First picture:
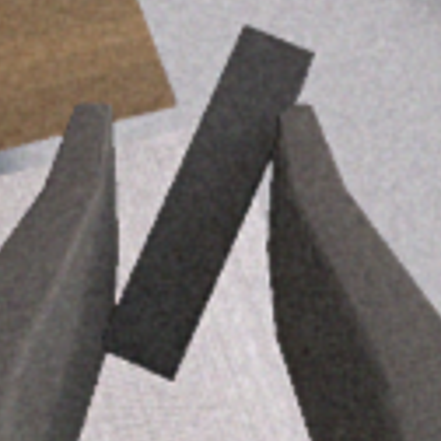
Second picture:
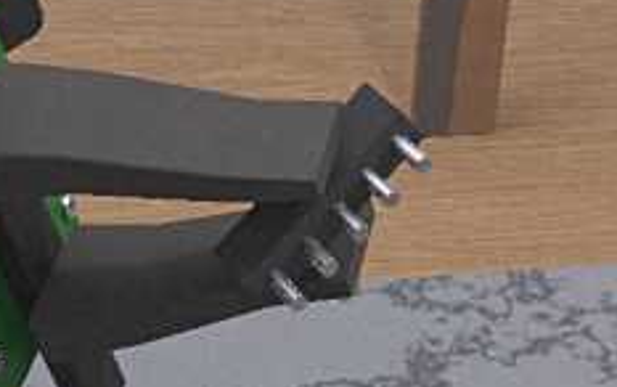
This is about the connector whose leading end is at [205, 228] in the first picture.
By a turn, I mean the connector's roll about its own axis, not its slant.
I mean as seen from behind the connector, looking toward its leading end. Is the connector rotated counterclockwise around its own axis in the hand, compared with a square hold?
No
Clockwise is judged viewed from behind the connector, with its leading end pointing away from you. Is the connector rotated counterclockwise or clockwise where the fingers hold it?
Clockwise
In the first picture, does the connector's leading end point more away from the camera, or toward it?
Away
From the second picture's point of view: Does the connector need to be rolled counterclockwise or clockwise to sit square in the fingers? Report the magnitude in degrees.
24° clockwise
